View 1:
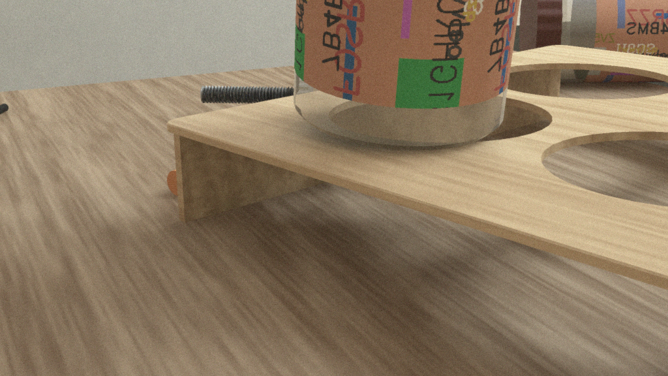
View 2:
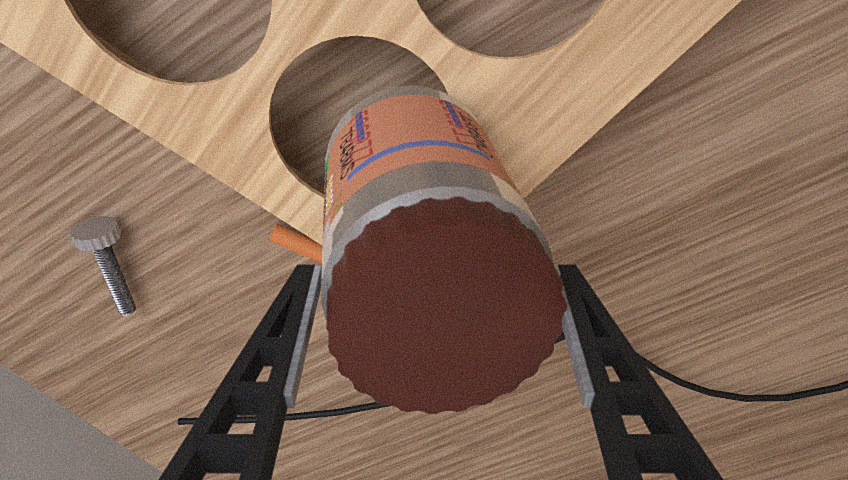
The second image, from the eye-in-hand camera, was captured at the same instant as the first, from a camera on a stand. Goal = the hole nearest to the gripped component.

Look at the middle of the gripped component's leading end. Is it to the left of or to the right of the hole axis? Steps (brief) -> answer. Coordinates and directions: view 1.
Leading end at [397, 111], hole at [439, 114]
Gap along the axis ≈ 4.2 mm
Pushed straight in, it lands at [397, 126]
Its miss has a component of 41.3 px to the left
Scale that way ≈ 3.47 px/mm
Offset = 41.3 / 3.47 = 11.9 mm
Final answer: left

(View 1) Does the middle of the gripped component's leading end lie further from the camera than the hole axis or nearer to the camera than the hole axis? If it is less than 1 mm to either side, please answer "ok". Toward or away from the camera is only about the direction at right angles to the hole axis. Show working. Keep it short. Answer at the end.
View 1: leading end at [397, 111], hole at [439, 114]
View 2: leading end at [407, 164], hole at [362, 129]
Let g be the gap along the axis, d the offset away from view 1's camera, and s the offset to the right in view 1
s ≈ -11.9 mm
In view 1 it looks 0.5 mm out along the axis: 0.97 g + 0.23 d + 0.01 s = 0.5
In view 2 it looks 18.2 mm across the axis (right is positive): -0.96 d - 0.27 s = 18.2
Solving: g = 4.3 mm, d = -15.6 mm
Final answer: nearer

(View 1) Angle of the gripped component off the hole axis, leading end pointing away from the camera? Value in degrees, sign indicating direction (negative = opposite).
8
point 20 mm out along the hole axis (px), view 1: [440, 46]
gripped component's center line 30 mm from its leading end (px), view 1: [406, 5]
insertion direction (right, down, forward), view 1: [0.01, 0.95, 0.31]
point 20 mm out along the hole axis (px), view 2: [357, 155]
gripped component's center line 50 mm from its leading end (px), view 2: [425, 234]
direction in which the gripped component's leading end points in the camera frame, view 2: [-0.13, -0.51, 0.85]
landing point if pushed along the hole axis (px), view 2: [408, 158]

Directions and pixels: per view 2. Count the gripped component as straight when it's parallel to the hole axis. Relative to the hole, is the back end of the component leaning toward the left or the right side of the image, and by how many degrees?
Toward the right side, 7 degrees

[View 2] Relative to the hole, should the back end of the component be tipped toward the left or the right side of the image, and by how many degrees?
Toward the left side, 7 degrees
